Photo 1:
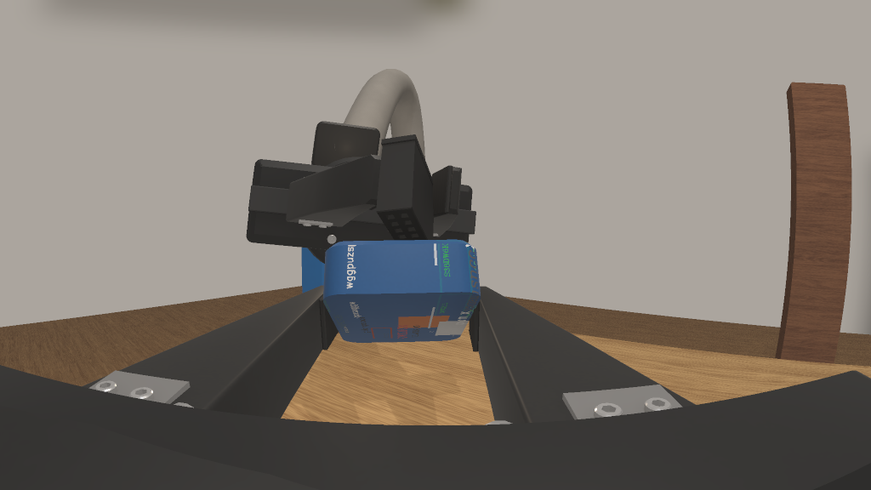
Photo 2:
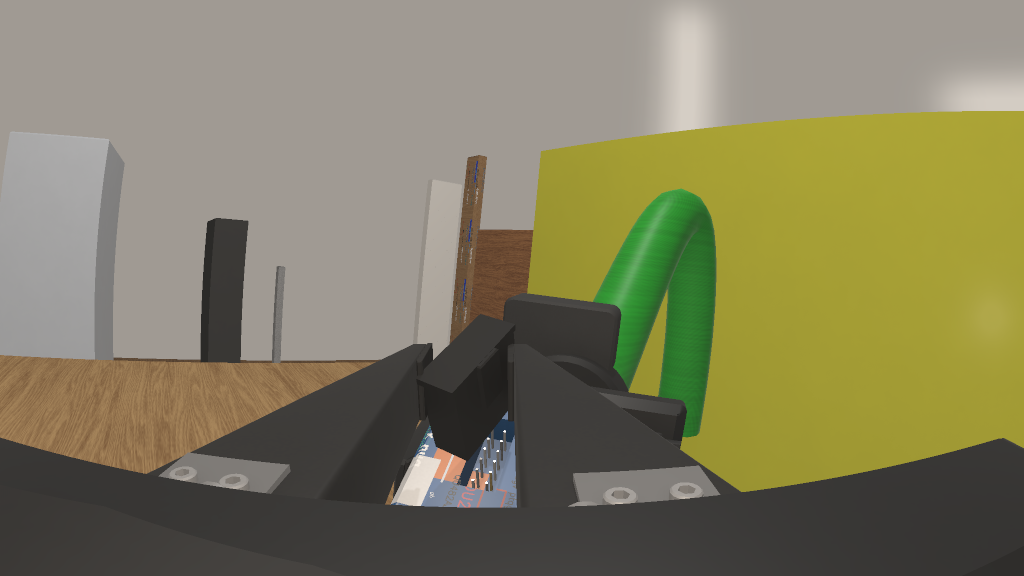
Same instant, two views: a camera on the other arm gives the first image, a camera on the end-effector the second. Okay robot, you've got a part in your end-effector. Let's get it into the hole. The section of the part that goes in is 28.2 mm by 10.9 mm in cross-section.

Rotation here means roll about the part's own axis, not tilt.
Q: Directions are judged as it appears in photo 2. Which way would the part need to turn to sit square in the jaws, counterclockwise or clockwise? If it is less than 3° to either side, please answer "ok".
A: counterclockwise
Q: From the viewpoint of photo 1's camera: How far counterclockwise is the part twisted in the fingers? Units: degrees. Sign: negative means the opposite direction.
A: 31
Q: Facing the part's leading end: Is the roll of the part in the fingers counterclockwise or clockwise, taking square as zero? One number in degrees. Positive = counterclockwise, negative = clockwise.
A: 31
